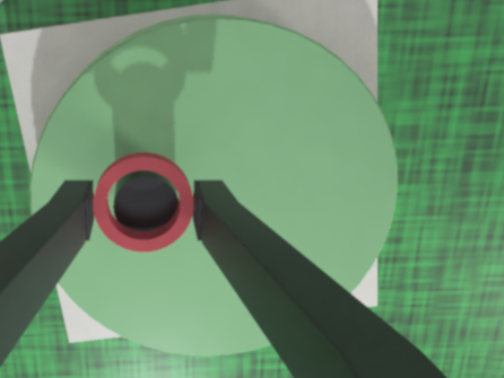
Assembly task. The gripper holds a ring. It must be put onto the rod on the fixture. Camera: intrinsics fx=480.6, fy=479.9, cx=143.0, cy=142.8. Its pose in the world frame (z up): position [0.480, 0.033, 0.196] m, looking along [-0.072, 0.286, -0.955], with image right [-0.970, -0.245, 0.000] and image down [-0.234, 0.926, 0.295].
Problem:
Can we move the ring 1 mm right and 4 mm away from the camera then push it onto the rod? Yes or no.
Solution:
No. Swing the ring's tail end 4 degrees away from the camera, pivoting on its leading end. Then make that move, and guide it straight on.
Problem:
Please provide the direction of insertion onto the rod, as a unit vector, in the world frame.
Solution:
[0.00, 0.00, -1.00]
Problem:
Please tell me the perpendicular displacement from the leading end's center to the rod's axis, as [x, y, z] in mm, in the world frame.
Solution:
[-1.7, 3.3, 0.0]
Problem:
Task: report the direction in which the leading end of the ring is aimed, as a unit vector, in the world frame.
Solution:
[-0.02, 0.07, -1.00]
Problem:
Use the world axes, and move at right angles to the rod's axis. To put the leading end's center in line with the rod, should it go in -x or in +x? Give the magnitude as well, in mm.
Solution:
2 mm -x
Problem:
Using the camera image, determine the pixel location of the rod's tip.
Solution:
(146, 207)
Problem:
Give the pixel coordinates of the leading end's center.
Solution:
(143, 198)
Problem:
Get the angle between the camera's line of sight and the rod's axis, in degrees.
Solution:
25
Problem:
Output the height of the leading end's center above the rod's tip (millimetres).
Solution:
1
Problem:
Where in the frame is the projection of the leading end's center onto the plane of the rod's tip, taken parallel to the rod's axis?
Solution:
(143, 197)
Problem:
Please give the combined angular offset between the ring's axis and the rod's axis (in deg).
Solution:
4
